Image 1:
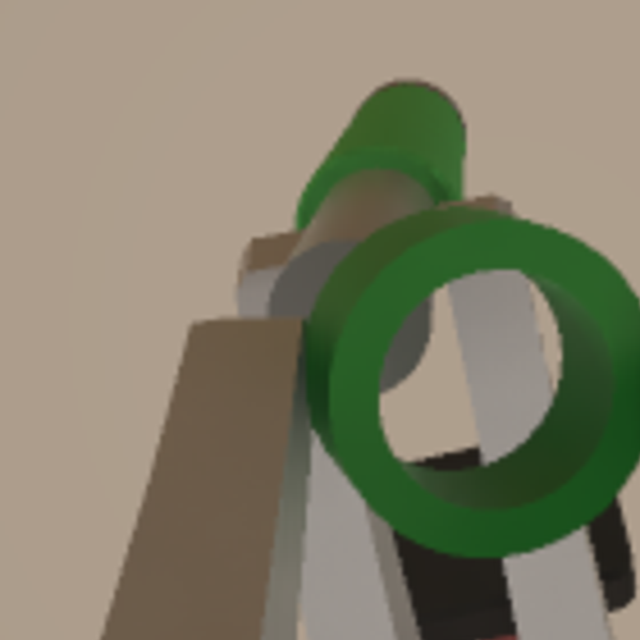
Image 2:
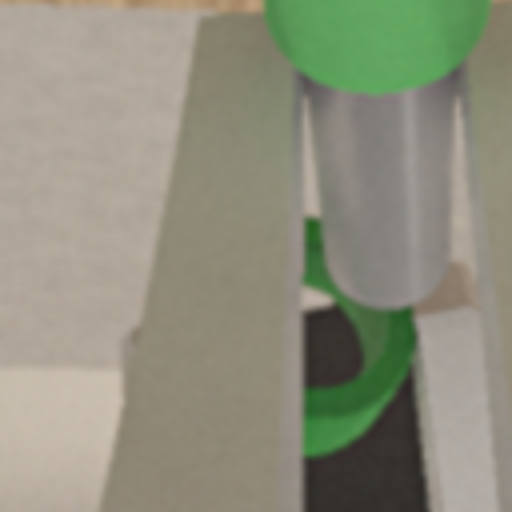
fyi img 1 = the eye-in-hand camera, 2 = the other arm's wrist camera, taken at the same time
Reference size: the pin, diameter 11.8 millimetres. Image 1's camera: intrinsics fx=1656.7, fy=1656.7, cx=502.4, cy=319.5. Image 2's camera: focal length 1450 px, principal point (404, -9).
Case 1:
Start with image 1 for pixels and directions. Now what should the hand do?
Tilt the held ring's tail end 15 deg left and 4 deg down in the image, pivoting on its leading end. Shift the held ring 7.7 mm left. Then guide it straight on.
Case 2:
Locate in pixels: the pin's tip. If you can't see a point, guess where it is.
(349, 320)
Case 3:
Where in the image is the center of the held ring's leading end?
(455, 362)
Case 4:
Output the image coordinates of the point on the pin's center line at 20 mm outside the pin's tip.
(325, 392)
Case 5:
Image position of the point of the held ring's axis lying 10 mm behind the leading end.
(496, 389)
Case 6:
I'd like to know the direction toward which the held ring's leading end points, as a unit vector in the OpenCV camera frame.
[-0.28, -0.15, 0.95]
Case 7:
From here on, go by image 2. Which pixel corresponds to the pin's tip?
(388, 248)
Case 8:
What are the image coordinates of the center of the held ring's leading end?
(314, 313)
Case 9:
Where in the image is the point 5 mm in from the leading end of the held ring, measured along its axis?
(304, 333)
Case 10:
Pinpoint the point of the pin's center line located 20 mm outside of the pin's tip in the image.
(391, 333)
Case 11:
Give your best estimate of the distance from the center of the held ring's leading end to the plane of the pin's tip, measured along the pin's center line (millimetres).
8.6 mm
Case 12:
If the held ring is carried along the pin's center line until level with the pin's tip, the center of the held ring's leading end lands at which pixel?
(309, 275)
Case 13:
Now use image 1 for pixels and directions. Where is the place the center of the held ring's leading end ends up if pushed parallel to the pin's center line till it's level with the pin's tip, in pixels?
(456, 333)
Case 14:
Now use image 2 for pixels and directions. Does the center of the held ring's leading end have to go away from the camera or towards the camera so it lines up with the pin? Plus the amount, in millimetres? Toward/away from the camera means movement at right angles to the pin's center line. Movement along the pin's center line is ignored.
away, 1.9 mm
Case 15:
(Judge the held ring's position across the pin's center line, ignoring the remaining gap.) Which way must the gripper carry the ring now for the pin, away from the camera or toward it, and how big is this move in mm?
Away from the camera, 1.9 mm.
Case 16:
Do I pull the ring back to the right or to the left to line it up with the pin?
right
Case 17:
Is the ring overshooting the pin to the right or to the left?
left
